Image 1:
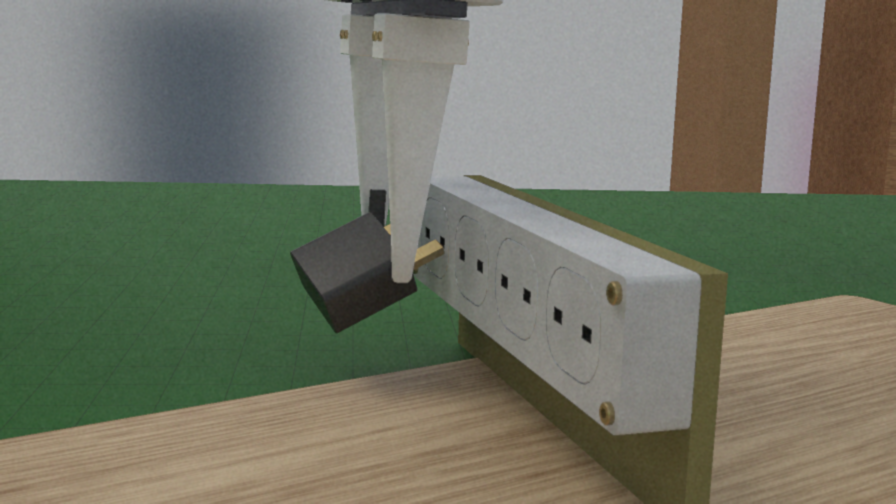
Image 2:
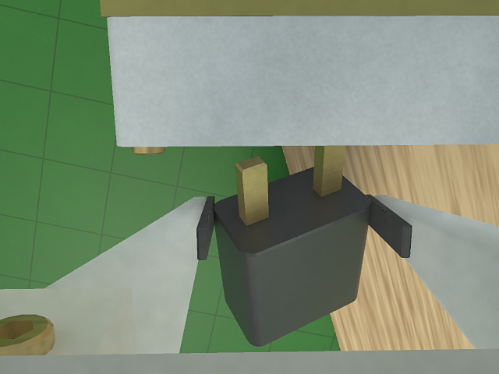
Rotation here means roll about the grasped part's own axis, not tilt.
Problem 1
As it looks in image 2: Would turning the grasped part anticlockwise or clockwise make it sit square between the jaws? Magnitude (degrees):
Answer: Clockwise, 26 deg
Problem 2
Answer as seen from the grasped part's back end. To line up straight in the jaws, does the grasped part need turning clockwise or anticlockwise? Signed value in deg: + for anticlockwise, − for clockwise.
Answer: +26
